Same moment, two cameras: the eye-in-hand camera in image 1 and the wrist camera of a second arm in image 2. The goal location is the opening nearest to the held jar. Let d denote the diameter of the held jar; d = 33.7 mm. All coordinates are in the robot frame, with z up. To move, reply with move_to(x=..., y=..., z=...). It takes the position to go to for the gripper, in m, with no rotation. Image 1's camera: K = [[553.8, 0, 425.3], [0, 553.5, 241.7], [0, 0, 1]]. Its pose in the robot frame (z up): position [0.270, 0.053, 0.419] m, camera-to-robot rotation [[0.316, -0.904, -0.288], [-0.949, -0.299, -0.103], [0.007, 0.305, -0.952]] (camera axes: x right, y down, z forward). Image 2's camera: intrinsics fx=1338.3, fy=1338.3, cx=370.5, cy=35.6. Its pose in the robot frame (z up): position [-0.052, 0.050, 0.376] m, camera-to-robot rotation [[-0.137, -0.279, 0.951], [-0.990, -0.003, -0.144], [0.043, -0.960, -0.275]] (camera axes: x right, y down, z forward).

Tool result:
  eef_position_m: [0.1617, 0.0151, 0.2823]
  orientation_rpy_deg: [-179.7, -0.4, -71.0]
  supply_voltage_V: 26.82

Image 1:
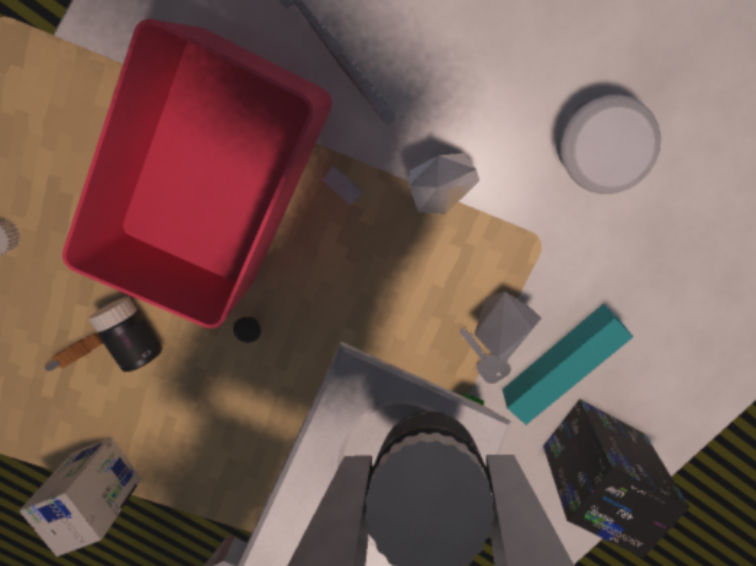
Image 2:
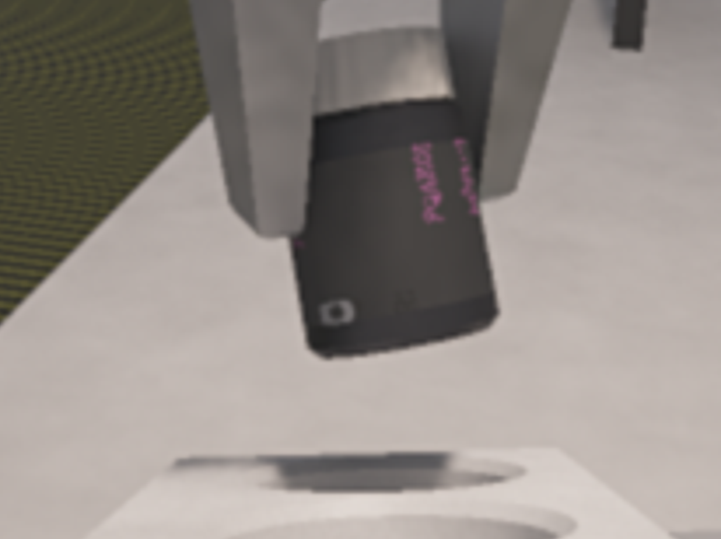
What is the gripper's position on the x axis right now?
0.1617
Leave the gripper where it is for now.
move_to(x=0.1617, y=0.0151, z=0.2823)
